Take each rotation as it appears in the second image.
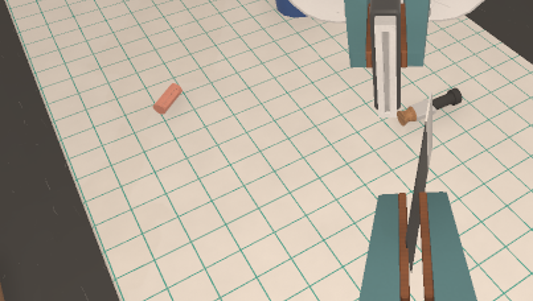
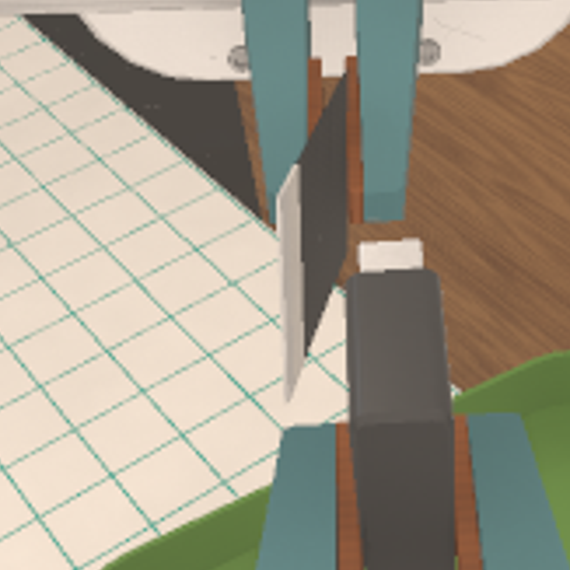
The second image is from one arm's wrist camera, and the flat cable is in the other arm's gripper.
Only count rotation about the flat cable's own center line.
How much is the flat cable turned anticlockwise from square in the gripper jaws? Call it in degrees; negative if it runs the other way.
-1
